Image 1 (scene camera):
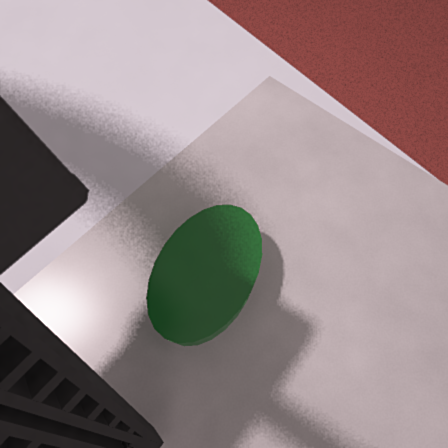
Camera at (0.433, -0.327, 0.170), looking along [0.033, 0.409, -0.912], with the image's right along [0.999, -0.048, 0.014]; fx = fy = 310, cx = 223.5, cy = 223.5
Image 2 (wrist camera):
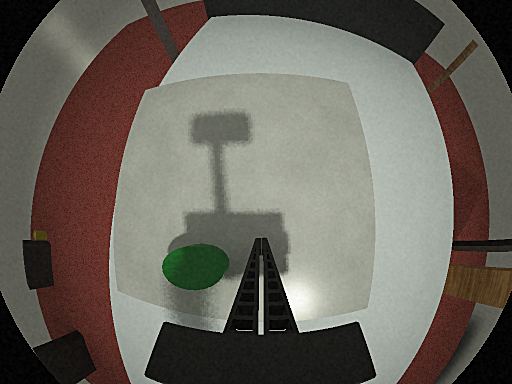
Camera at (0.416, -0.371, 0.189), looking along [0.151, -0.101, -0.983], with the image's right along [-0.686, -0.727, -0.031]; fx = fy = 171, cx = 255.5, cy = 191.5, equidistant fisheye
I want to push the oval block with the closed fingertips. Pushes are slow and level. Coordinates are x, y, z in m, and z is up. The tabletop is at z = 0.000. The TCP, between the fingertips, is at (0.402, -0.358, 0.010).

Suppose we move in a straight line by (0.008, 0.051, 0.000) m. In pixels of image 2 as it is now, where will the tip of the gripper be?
(221, 266)

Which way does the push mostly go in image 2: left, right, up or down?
left

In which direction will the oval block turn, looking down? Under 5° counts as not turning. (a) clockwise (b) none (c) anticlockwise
a
